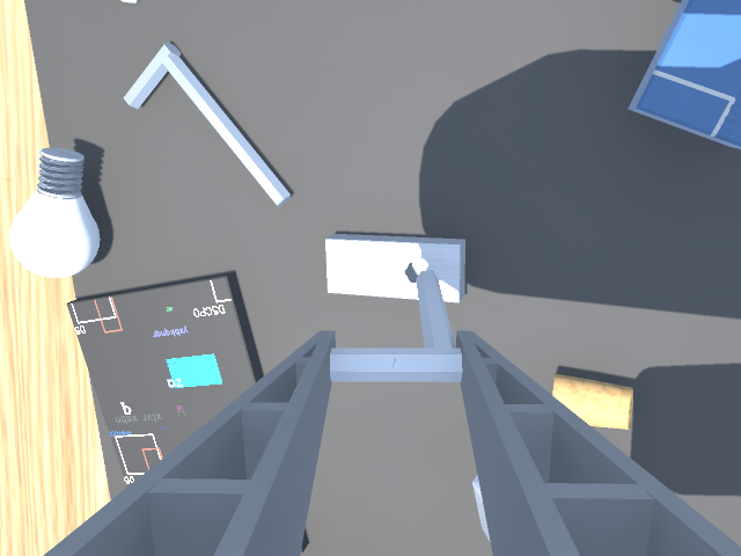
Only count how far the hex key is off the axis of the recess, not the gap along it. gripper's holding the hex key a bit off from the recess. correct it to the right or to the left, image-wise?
to the left
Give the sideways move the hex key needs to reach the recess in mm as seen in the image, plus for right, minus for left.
-6.0 mm
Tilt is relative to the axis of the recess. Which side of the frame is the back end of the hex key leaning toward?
Right
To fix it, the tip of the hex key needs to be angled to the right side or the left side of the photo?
It needs to be angled to the right side.
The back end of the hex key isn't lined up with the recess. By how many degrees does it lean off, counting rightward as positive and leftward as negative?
+17°
